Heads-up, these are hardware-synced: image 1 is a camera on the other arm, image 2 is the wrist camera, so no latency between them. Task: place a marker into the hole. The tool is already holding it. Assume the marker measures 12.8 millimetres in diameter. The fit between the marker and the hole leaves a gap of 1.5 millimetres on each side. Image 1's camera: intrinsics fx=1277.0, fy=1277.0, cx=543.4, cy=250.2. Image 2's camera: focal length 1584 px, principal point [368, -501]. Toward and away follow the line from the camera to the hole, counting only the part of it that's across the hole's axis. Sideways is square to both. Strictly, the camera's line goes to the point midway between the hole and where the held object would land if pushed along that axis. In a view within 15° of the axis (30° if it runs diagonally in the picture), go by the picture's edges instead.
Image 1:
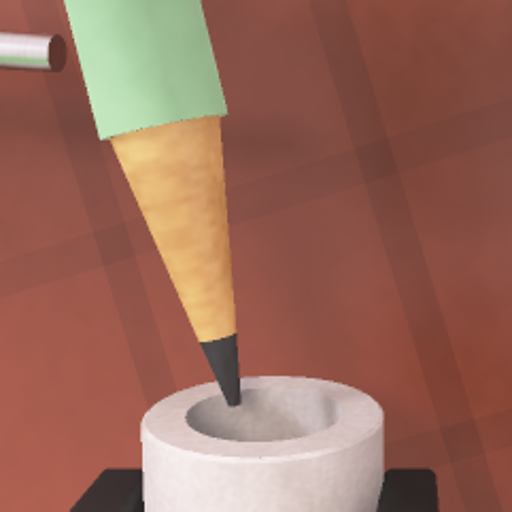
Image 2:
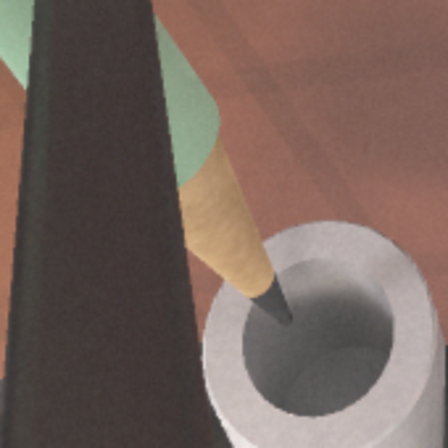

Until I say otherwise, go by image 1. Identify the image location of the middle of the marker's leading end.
[235, 405]
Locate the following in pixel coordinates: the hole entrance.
[264, 413]
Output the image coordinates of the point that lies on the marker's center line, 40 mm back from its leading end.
[139, 25]
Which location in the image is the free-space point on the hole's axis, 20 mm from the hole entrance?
[262, 224]
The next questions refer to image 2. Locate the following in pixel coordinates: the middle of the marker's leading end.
[287, 320]
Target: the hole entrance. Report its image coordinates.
[318, 334]
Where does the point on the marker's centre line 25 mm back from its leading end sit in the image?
[179, 172]
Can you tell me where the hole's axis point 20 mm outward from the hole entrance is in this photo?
[280, 237]
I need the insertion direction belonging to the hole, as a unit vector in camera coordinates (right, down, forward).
[0.16, 0.78, 0.61]
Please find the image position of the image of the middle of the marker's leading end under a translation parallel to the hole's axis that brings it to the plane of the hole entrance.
[287, 322]
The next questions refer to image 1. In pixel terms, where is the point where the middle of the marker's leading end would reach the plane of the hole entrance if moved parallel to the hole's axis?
[235, 408]
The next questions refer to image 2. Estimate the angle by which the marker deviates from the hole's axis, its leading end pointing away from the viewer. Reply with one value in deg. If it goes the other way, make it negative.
-13.0
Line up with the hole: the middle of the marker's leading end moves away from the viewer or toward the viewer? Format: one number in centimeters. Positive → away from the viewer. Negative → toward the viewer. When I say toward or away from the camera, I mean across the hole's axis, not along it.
-0.26
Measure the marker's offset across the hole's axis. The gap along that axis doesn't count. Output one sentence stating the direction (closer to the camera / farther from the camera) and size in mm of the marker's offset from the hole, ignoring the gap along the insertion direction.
The marker is 2.6 mm farther from the camera.
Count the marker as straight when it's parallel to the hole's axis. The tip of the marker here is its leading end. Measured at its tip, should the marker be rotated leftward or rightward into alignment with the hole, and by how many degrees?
Leftward, 9.5°
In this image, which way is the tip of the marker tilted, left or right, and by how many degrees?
Right, 9.5 degrees
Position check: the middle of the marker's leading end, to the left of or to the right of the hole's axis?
left
